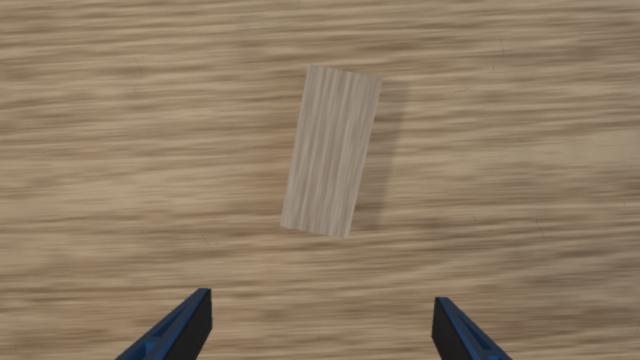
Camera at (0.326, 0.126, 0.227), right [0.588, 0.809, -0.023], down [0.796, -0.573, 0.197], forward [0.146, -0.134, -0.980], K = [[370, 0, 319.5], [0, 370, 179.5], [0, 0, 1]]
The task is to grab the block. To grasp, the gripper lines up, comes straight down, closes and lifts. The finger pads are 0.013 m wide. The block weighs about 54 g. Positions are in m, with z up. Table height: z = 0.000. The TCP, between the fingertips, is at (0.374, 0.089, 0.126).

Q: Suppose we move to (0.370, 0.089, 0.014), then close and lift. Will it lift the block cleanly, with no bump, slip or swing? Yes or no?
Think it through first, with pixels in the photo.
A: Open fingertips: (266, 201) and (377, 205)
Their height above the table: 0.014 m
Way in: clear.
The fingers overlap it by 0.011 m from their tips.
Width at the pads: 0.041 m
Once gripped, the pads press on it about 5° from head-on.
Weight: about 54 g
Center of mass: (328, 152), 0.031 m horizontally from the middle of where it's gripped
The pads can hold that.
Answer: Yes
